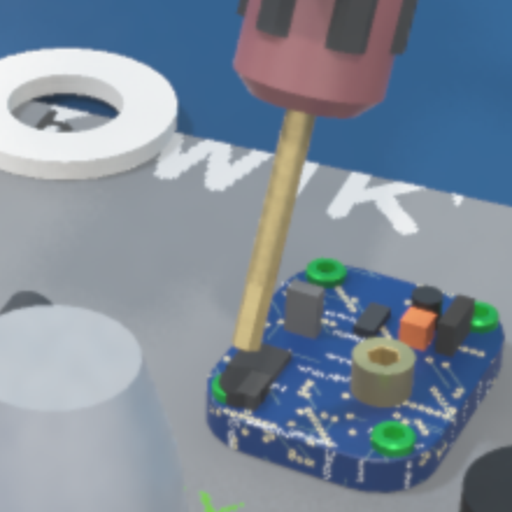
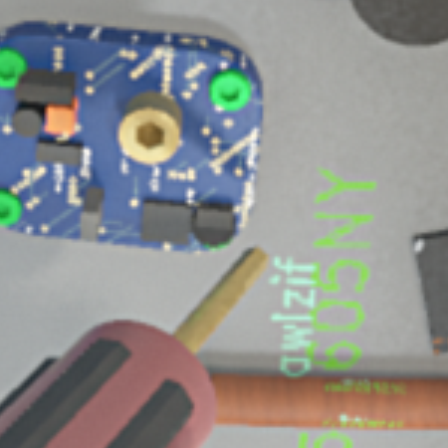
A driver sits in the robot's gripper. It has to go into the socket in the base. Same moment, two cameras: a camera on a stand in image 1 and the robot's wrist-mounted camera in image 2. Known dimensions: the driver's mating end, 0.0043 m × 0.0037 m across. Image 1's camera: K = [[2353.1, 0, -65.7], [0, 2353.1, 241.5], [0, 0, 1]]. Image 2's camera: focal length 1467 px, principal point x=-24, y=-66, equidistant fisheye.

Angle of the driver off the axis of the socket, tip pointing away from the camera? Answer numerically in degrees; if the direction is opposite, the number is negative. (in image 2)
2
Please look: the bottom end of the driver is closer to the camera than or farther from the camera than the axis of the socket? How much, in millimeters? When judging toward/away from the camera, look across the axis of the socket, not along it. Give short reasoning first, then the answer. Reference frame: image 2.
Image 2: tip at x=257, y=257, socket at x=149, y=136
Image 1: tip at x=244, y=346, socket at x=383, y=355
Let g be the gap along the axis, d the offset away from image 2's camera, and s the offset to the right in image 2
s ≈ 18.6 mm
In image 2 it looks 15.1 mm out along the axis: 0.48 g + 0.87 d - 0.08 s = 15.1
In image 1 it looks -0.7 mm out along the axis: 0.81 g + 0.2 d - 0.55 s = -0.7
Solving: g = 8.2 mm, d = 14.6 mm
Answer: Farther, 14.6 mm
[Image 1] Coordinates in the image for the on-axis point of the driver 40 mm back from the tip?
x=308, y=81
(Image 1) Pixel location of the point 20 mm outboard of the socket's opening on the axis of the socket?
x=393, y=244
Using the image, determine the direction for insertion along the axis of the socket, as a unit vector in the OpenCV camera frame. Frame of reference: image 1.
[0.03, 0.83, 0.55]
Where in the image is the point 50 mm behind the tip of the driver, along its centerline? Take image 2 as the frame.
x=106, y=430
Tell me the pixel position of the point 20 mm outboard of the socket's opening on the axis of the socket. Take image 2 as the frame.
x=136, y=203
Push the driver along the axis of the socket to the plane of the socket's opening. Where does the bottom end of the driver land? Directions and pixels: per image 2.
x=259, y=228
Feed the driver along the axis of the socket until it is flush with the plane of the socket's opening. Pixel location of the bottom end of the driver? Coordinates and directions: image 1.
x=242, y=392
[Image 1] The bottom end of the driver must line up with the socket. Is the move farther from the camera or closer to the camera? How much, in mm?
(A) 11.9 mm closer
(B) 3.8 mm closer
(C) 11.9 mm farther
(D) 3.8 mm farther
C
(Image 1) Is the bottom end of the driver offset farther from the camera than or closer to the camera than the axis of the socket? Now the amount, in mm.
Closer, 11.9 mm
